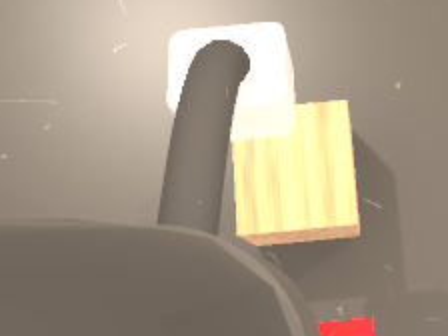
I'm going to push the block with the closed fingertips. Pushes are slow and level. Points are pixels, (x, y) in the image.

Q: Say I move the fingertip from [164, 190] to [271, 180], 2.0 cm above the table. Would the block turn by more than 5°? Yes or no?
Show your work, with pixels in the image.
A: In the image, it goes mostly right.
The center of mass is at [299, 176].
The push's line passes through the center of mass.
Pushing right, through the center of mass, slides it with almost no turn.
Answer: No
